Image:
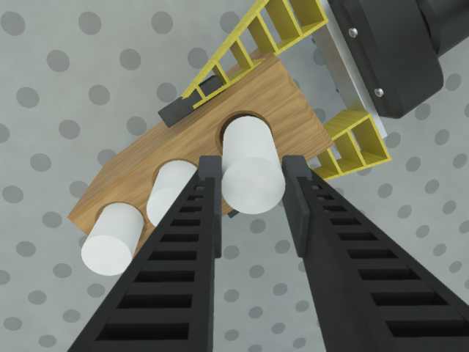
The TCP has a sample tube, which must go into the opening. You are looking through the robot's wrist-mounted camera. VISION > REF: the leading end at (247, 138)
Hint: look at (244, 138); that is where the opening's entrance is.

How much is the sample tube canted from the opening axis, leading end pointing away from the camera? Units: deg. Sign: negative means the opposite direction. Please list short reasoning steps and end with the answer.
If it were straight, the sample tube would be seen about 20° from end-on
It's seen about 20° from end-on
Its back end leans 20 - 20 = 0°
Answer: 0
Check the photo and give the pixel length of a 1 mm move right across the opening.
2.1
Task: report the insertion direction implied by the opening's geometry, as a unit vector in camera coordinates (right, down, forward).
[-0.02, -0.42, 0.91]
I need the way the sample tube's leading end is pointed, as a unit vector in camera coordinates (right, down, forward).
[0.01, -0.43, 0.90]
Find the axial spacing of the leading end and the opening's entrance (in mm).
0.3
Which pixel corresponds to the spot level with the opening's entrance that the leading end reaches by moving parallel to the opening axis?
(247, 138)
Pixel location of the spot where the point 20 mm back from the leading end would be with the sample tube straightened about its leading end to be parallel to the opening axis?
(250, 155)
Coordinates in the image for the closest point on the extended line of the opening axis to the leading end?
(244, 138)
